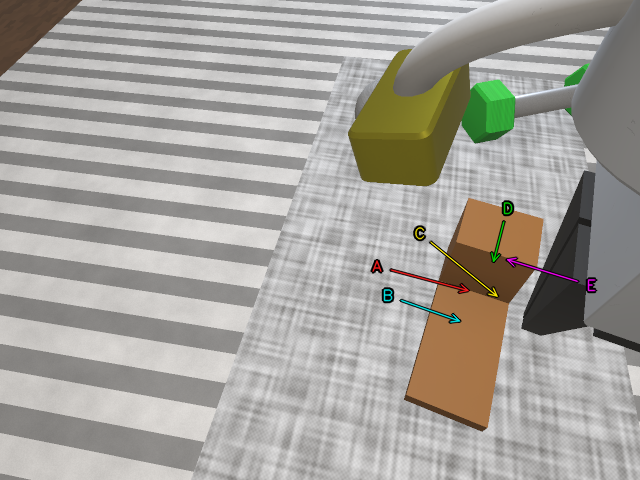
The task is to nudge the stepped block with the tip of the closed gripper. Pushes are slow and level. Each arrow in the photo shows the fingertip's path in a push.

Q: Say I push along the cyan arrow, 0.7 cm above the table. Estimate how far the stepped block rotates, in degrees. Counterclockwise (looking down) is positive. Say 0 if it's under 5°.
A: 22
